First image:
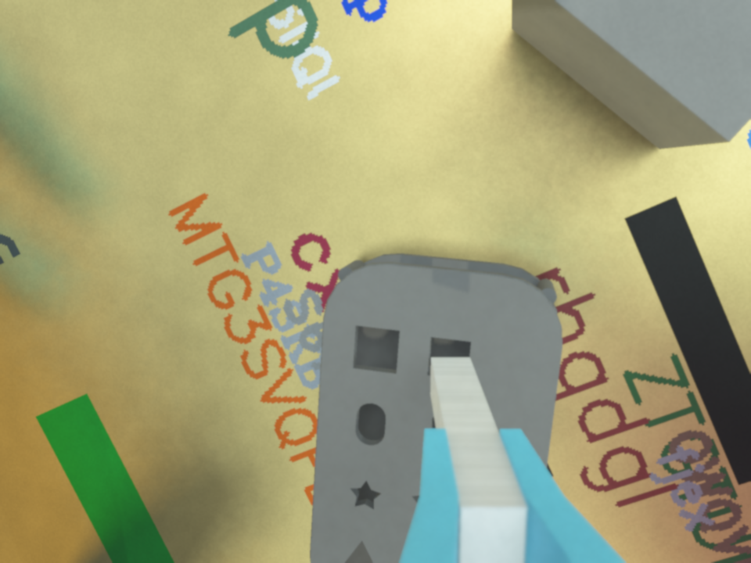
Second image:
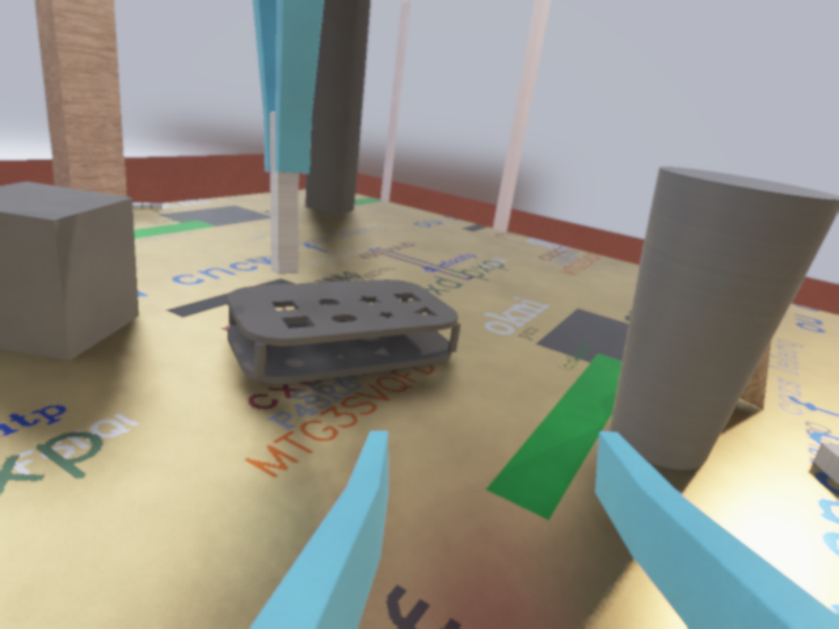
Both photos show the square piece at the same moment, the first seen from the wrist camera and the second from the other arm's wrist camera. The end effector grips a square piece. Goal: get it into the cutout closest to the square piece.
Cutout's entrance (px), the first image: (449, 358)
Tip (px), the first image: (449, 375)
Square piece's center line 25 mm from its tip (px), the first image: (459, 411)
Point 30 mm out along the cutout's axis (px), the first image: (438, 392)
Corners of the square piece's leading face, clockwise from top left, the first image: (430, 356), (469, 357), (468, 393), (430, 393)
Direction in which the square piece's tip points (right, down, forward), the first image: [0.01, -0.20, 0.98]
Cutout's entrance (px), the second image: (285, 305)
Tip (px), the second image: (284, 272)
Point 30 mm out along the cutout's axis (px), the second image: (287, 249)
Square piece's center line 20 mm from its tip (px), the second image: (284, 233)
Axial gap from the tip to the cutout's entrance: 17.3 mm
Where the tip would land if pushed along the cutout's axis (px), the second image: (283, 304)
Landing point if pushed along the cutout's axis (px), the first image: (455, 357)
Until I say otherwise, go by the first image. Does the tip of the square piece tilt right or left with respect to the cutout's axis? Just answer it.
Left
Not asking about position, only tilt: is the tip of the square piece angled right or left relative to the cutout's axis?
Left
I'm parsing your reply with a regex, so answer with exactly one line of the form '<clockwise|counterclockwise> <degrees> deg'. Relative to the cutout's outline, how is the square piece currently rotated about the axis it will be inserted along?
counterclockwise 4 deg
